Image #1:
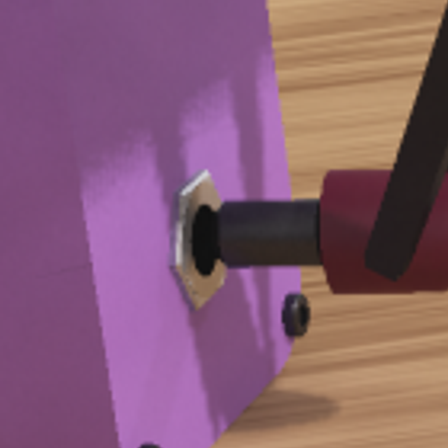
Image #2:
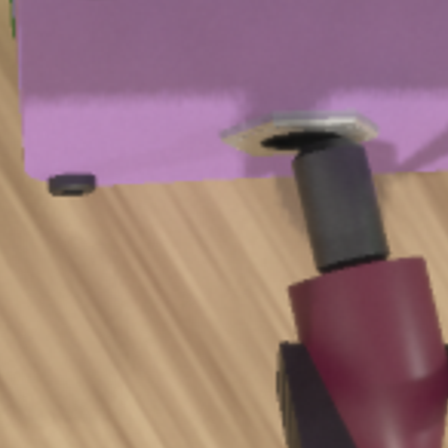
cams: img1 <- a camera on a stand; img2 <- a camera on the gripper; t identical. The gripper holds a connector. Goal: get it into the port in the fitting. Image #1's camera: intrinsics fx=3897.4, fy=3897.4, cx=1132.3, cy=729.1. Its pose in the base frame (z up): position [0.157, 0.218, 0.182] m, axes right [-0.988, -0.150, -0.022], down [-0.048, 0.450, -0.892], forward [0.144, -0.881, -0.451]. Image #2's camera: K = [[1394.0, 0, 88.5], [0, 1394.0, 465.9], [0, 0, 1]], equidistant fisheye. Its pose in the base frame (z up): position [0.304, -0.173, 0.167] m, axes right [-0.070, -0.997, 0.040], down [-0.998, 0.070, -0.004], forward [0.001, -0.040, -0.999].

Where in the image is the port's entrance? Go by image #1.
(204, 240)

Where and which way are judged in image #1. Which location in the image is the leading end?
(217, 234)

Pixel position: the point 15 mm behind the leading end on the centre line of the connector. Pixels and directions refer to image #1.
(341, 232)

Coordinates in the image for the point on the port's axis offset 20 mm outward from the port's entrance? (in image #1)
(365, 245)

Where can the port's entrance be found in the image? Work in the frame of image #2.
(301, 140)

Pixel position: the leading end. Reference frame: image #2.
(325, 144)

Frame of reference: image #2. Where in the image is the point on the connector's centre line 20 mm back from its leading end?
(368, 329)

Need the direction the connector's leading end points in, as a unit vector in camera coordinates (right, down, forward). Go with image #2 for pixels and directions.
[-0.21, -0.98, -0.01]

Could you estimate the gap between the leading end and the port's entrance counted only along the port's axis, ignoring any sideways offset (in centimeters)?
0.1

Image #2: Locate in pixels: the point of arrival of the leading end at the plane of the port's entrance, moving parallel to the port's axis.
(324, 139)

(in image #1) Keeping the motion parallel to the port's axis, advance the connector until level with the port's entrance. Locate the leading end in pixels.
(212, 234)

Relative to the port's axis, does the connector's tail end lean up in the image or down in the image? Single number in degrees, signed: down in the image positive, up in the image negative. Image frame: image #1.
-3

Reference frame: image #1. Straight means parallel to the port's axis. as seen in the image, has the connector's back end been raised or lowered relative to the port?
it's been raised.

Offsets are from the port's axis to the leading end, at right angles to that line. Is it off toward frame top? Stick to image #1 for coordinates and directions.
Yes

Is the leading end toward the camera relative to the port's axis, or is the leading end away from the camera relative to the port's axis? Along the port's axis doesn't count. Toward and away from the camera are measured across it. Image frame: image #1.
away

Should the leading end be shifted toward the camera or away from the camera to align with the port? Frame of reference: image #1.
toward

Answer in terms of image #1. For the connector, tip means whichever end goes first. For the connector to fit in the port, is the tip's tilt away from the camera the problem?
No
